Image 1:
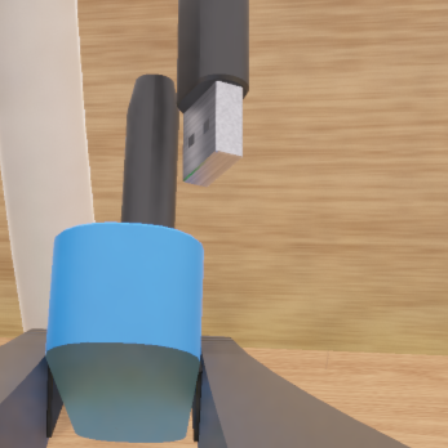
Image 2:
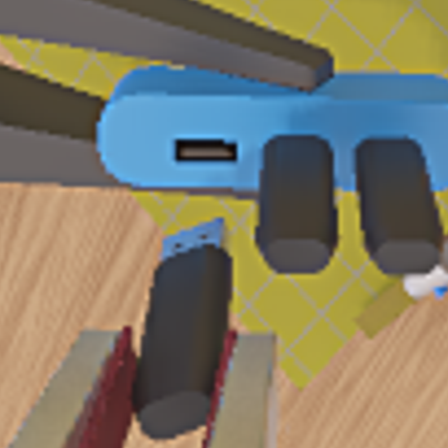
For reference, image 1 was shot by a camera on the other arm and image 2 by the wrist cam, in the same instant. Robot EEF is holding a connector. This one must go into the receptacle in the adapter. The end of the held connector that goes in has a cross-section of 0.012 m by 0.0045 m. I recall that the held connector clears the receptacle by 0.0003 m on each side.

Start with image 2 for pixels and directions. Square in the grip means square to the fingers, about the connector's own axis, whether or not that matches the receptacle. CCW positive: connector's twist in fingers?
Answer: +21°

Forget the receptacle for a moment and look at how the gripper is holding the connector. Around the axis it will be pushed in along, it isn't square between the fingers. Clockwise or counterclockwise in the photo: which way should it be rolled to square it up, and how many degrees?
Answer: clockwise, 21 degrees

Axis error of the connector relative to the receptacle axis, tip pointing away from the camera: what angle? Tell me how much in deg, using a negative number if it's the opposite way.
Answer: 1

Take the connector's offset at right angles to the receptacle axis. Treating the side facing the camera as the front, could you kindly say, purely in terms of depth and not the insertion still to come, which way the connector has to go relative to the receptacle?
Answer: Toward the front

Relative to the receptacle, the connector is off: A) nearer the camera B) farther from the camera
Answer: B

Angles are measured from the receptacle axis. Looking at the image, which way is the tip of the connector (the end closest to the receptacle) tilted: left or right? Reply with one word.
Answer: left

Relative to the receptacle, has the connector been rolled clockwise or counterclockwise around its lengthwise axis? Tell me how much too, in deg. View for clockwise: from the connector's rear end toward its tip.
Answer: Counterclockwise, 23°
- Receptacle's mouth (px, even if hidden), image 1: (143, 274)
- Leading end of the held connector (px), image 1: (211, 170)
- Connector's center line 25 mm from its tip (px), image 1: (212, 27)
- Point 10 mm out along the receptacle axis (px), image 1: (146, 210)
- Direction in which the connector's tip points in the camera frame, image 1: [0.01, 0.95, -0.30]
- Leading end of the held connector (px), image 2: (197, 236)
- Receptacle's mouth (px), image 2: (205, 151)
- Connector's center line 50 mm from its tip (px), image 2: (176, 408)
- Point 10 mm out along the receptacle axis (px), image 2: (201, 173)
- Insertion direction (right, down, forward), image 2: [-0.06, -0.31, 0.95]
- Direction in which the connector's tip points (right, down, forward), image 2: [-0.10, -0.29, 0.95]
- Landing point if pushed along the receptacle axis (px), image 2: (205, 193)
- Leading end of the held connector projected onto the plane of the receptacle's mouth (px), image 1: (208, 277)
